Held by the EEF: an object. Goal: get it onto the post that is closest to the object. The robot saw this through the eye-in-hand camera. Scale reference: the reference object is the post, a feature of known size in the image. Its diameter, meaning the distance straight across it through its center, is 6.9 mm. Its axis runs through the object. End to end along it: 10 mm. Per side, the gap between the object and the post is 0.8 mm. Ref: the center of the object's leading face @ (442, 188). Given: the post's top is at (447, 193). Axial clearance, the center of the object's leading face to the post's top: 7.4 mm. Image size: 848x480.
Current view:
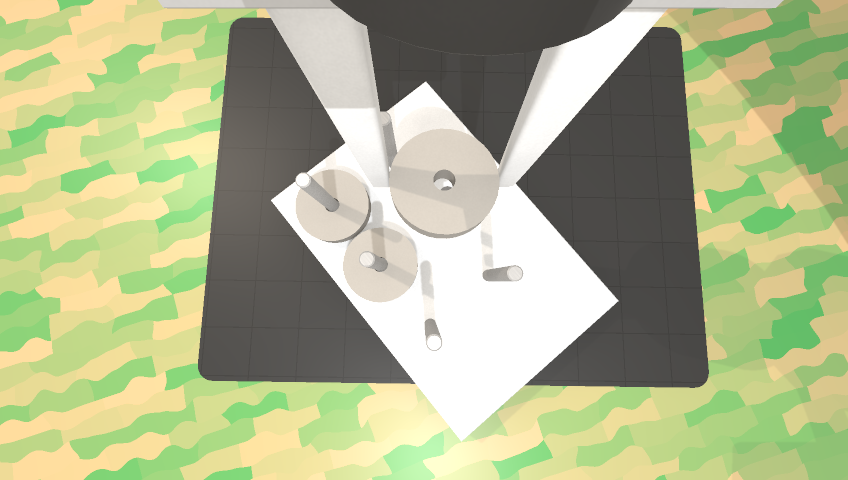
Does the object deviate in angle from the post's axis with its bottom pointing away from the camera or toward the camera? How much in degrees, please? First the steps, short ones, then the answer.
If it were straight, the object would be seen about 16° from end-on
It's seen about 19° from end-on
Its tail end leans 19 - 16 = 3° away from the camera, so its bottom points toward the camera
So: 3° toward
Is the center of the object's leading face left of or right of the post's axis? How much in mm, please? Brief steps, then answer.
Bottom at (442, 188), post at (447, 193)
Gap along the axis ≈ 7.4 mm
Pushed straight on, it lands at (441, 192)
Its miss has a component of 6.0 px left
Scale that way ≈ 2.31 px/mm
Offset = 6.0 / 2.31 = 2.6 mm
So: 2.6 mm left
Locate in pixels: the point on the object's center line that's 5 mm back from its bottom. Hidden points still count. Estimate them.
(443, 184)
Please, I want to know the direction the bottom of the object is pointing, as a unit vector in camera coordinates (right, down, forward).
[-0.02, 0.17, 0.99]
